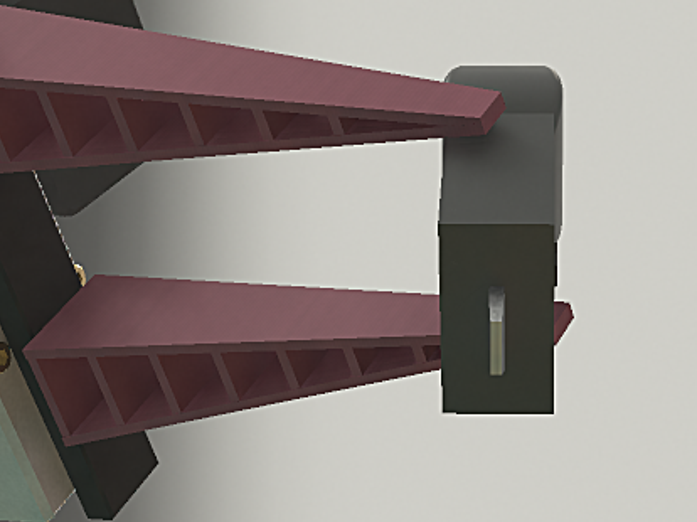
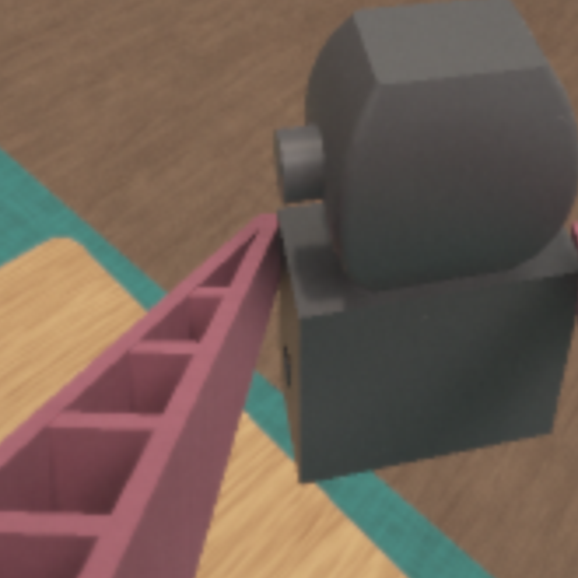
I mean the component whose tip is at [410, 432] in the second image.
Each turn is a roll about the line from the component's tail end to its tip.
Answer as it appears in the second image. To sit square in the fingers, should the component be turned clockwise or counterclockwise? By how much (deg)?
16° clockwise

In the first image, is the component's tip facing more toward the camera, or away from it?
toward

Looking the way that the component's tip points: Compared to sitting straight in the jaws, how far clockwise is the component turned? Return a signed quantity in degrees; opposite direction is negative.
-16
